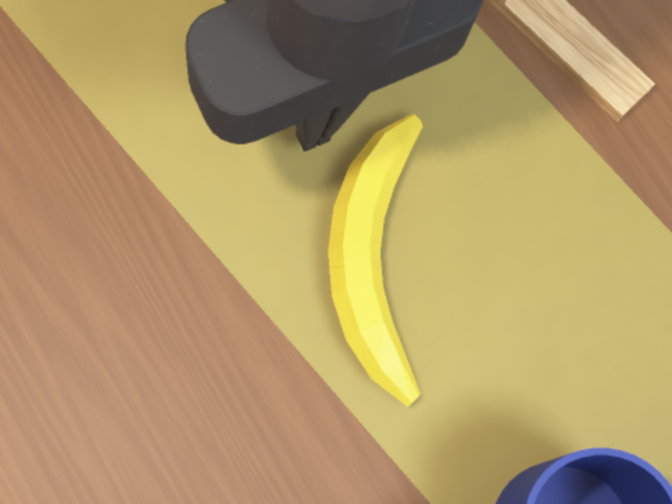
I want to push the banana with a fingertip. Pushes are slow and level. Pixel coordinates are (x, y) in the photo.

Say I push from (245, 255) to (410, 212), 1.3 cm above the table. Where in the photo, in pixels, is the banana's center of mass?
(369, 252)

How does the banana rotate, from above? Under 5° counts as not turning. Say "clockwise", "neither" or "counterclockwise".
clockwise
